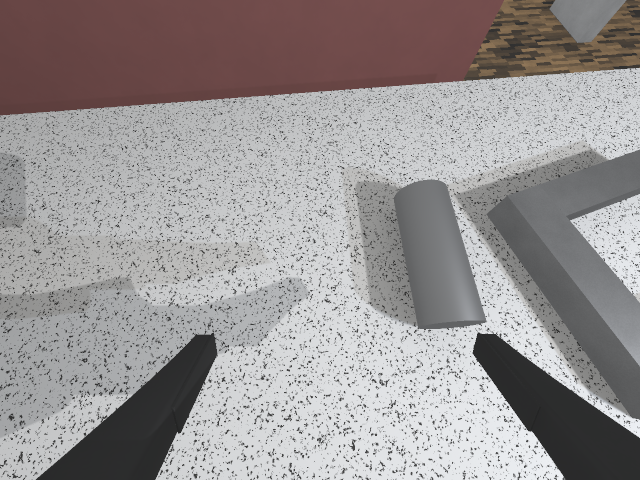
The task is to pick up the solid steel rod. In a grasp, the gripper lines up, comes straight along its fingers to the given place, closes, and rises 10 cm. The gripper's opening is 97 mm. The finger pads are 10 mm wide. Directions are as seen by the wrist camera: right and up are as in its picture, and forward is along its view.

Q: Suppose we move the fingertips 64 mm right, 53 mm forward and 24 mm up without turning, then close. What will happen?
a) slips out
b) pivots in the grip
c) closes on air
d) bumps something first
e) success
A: a

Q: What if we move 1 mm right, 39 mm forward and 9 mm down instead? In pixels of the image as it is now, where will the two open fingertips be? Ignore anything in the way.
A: (246, 332) and (433, 332)

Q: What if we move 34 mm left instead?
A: (123, 343) and (383, 342)

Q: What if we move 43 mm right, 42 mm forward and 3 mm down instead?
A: (327, 318) and (510, 318)

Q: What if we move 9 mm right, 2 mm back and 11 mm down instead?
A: (239, 376) and (503, 375)

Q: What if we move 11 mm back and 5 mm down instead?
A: (204, 370) and (492, 369)

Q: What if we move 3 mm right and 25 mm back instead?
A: (191, 376) and (533, 375)

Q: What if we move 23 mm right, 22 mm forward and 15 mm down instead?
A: (285, 358) and (498, 358)

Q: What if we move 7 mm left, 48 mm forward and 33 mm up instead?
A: (236, 250) and (413, 250)
